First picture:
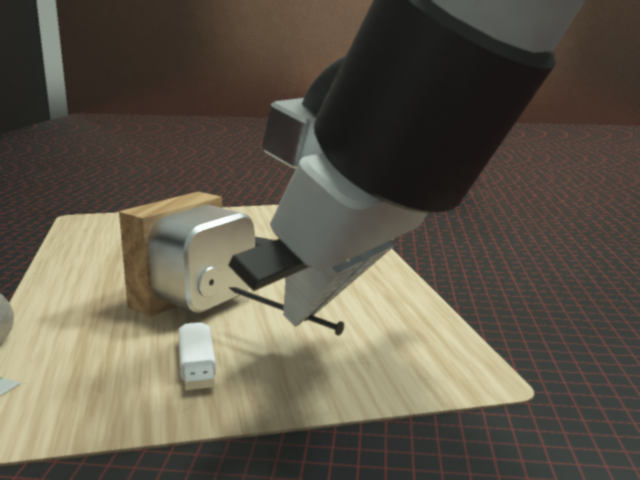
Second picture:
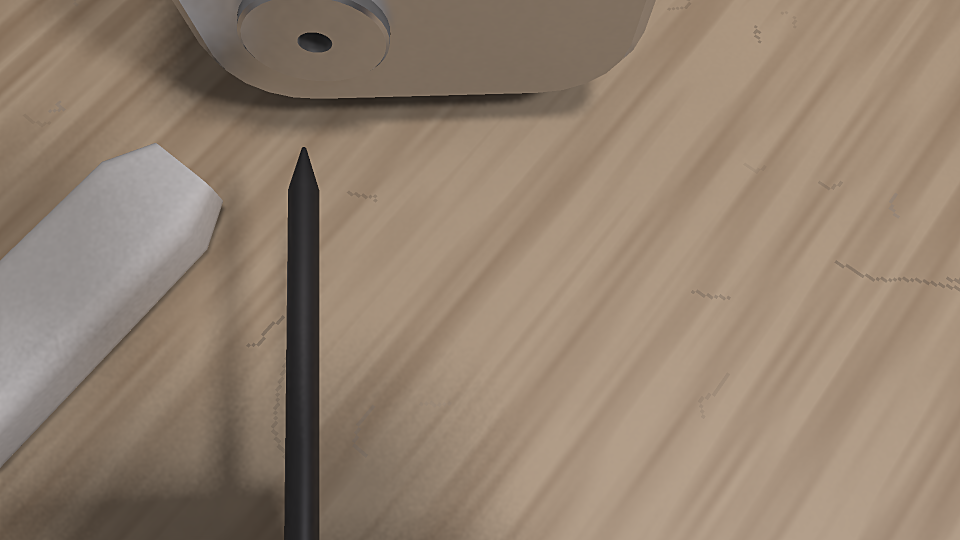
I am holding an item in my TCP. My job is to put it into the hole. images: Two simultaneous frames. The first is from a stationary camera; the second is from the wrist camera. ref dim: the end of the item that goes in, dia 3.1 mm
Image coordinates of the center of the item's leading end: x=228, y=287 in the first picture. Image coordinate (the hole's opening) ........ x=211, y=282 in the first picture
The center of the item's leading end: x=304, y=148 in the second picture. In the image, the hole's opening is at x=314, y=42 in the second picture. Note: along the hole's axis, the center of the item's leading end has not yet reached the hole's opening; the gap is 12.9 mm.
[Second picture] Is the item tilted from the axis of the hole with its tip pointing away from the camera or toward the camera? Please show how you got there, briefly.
If it were straight, the item would be seen about 64° from end-on
It's seen about 66° from end-on
Its back end leans 66 - 64 = 2° away from the camera, so its tip points toward the camera
=> Toward
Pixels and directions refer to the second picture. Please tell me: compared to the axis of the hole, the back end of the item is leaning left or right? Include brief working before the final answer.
Tip at x=304, y=148
30 mm back along its center line: x=302, y=449
If it were straight, that would be at x=290, y=449
The difference has a component of 12.0 px right
At about 11.31 px/mm, that's 12.0 / 11.31 = 1.1 mm
Its back end leans asin(1.1 / 30) = 2° that way, so its tip points left
=> Right
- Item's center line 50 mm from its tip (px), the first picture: x=308, y=316
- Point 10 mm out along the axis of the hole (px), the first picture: x=225, y=286
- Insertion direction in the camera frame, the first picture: [-0.80, -0.20, 0.57]
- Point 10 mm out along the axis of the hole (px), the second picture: x=311, y=125
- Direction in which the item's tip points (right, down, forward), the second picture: [-0.06, -0.97, 0.25]
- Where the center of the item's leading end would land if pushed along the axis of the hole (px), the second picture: x=308, y=39
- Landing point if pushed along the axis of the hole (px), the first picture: x=210, y=281
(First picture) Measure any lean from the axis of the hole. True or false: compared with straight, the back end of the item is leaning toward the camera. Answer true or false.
false
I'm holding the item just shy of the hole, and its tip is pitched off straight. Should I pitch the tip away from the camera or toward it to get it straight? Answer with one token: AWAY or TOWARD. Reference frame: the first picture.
AWAY
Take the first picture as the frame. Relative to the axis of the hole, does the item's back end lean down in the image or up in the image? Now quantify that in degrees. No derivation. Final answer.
Down, 2°
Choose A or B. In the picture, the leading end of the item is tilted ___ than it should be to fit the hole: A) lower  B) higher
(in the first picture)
B
